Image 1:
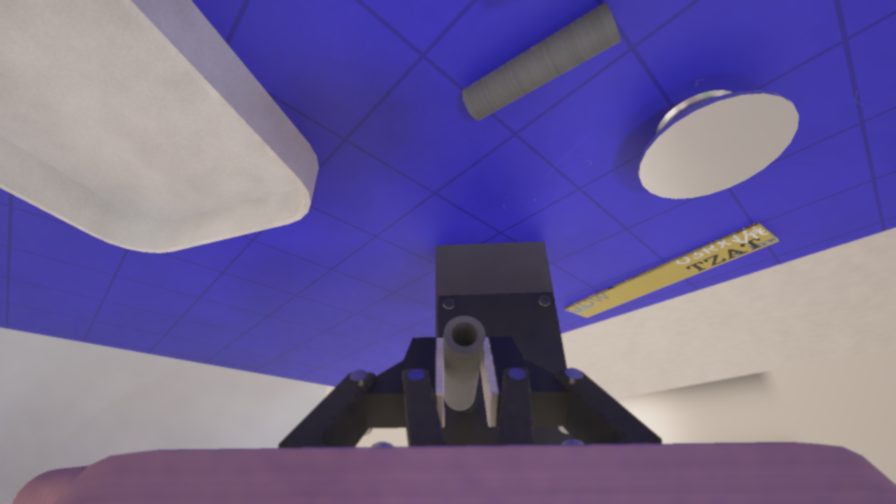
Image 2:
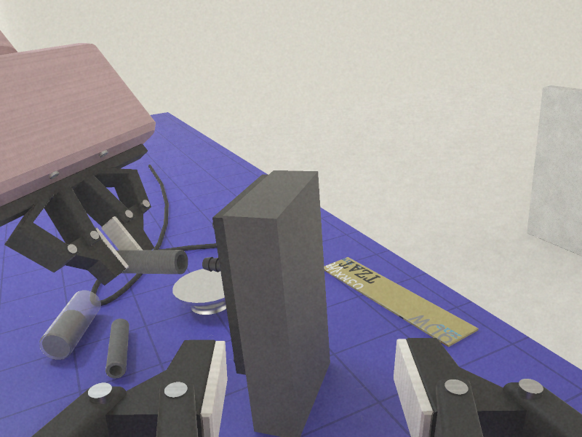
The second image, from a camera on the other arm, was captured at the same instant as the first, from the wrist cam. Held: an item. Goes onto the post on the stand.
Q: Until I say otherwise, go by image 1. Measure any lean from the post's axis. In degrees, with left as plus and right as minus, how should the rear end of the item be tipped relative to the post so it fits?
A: +2.7°
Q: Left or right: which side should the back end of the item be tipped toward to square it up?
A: Left
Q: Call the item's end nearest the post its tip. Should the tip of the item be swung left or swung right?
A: It should be swung right.
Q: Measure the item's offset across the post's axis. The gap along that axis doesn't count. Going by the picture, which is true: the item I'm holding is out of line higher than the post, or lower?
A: lower
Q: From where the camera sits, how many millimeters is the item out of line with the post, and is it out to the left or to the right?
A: 3.5 mm, to the left
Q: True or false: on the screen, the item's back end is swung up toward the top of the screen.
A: True
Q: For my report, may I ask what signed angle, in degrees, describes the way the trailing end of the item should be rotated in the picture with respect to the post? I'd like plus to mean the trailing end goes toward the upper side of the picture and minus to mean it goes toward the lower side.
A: -6.3°
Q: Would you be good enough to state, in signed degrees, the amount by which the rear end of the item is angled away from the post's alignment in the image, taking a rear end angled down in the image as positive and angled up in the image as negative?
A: -6.3°
